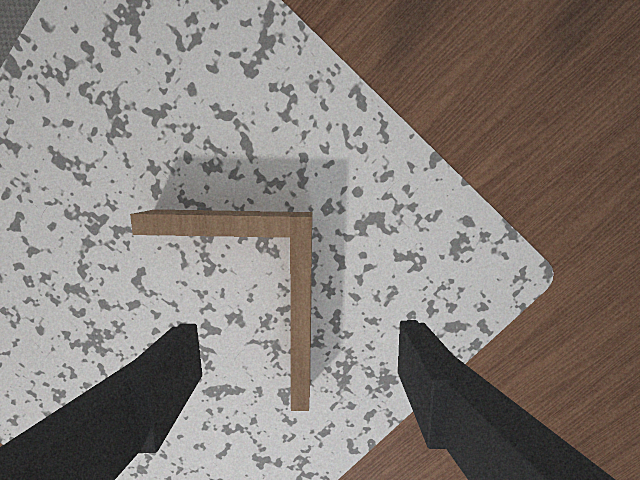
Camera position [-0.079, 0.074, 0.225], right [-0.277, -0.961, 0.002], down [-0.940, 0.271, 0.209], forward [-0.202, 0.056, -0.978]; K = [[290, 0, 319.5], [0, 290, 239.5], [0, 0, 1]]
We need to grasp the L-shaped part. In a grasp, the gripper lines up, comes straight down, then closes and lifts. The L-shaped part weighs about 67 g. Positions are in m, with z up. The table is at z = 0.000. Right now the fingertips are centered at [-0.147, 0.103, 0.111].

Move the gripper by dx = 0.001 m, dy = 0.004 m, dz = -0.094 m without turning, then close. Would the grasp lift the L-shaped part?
Yes.

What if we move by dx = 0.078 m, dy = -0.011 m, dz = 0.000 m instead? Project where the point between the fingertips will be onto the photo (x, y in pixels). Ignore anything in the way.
[268, 166]

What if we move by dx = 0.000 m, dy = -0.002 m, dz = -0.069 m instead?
[309, 288]

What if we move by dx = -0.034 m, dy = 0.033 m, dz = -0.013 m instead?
[259, 407]

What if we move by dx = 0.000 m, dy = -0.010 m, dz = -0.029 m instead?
[320, 312]

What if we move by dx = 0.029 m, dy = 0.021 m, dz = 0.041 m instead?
[189, 362]

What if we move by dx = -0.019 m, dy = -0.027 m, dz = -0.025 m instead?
[361, 340]

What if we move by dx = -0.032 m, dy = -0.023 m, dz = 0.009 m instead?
[371, 411]

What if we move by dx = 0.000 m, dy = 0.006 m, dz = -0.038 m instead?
[293, 313]
